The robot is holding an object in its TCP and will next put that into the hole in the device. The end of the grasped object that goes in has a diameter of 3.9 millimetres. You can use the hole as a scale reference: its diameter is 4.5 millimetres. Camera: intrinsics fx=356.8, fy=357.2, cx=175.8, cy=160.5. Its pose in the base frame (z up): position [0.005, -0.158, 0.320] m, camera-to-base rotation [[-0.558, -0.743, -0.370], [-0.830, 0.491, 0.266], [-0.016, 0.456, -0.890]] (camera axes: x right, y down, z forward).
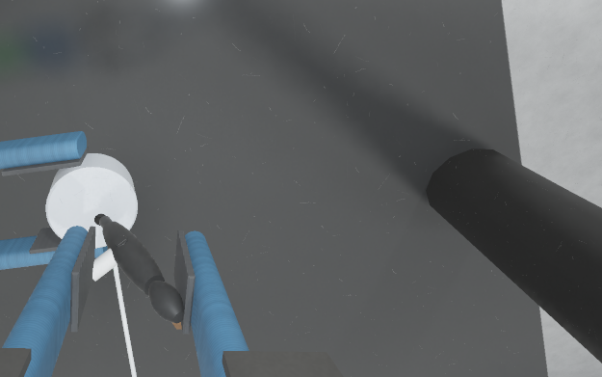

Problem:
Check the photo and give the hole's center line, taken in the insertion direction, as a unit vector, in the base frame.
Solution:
[0.00, 0.26, -0.97]

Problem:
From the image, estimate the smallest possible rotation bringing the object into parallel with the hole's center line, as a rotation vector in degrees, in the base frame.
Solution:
[-14, 12, 3]

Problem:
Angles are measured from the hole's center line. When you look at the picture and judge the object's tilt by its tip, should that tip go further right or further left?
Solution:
The tip should go further right.

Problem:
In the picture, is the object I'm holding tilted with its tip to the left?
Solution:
Yes

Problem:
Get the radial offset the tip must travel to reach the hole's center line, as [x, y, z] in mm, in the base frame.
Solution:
[0.7, 0.9, 0.2]

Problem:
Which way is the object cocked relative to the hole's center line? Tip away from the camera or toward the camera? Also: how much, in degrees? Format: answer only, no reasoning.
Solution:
1° toward

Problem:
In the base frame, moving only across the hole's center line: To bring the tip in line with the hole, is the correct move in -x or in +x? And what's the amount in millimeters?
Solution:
0.7 mm +x
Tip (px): (104, 220)
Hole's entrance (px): (100, 219)
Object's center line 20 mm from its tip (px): (128, 251)
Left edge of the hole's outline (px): (94, 219)
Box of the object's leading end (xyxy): [98, 215, 109, 226]
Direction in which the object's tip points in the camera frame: [-0.51, -0.31, 0.80]
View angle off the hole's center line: 27°
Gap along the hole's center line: 1.0 mm
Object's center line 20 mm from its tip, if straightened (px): (105, 253)
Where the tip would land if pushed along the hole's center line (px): (104, 219)
